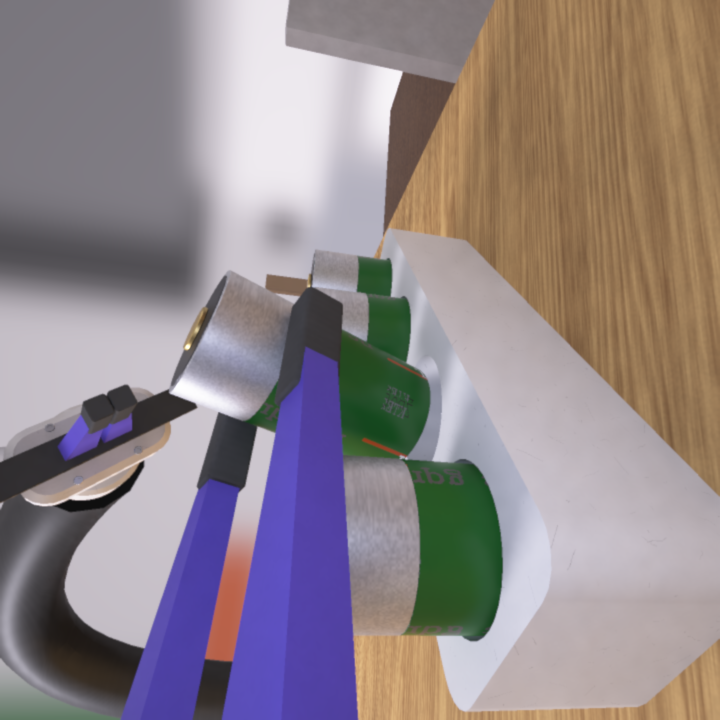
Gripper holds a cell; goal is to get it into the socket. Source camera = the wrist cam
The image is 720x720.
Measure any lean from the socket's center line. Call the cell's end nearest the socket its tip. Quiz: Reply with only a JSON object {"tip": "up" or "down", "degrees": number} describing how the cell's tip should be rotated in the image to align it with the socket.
{"tip": "up", "degrees": 16.6}

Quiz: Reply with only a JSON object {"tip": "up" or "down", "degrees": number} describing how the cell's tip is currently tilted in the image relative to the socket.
{"tip": "down", "degrees": 16.6}

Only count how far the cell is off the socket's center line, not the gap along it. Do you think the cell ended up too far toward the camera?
No

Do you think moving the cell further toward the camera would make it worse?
No

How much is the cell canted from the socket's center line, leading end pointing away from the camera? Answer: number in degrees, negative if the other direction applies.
18.4

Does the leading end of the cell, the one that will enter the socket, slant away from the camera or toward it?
away

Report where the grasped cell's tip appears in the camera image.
(394, 418)

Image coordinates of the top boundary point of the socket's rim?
(424, 355)

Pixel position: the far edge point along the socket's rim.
(404, 413)

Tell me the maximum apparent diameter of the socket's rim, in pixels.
119 px

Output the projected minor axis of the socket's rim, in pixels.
37 px

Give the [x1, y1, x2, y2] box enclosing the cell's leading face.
[362, 368, 431, 472]

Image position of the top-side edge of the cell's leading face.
(410, 368)

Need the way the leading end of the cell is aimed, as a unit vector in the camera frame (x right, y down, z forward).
[0.81, 0.41, 0.41]

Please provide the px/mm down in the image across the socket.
3.4

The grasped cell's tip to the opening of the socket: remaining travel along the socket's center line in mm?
6.8 mm

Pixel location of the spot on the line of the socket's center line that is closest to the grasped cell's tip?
(398, 412)

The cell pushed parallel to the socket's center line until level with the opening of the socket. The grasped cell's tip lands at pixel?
(415, 420)
